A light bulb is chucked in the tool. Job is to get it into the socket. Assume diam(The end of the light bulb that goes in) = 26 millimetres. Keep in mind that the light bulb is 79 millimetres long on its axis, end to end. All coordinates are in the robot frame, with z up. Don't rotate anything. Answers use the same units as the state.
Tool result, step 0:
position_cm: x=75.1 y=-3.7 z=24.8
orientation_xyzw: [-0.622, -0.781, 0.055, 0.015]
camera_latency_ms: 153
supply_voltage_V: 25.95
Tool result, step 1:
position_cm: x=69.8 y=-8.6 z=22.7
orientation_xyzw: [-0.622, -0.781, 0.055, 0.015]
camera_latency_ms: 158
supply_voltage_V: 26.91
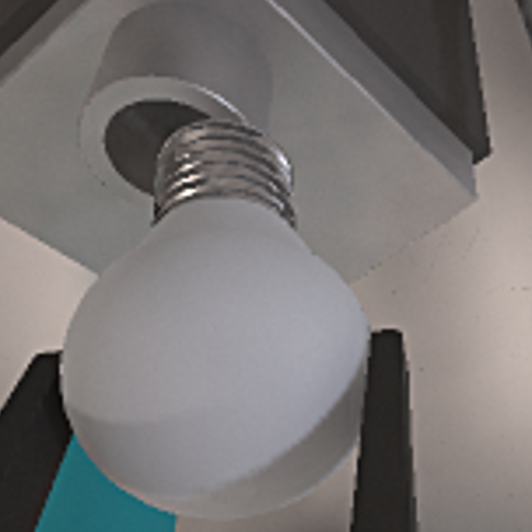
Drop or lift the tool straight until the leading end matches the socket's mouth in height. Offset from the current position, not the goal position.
x=0.0 y=0.0 z=-1.3
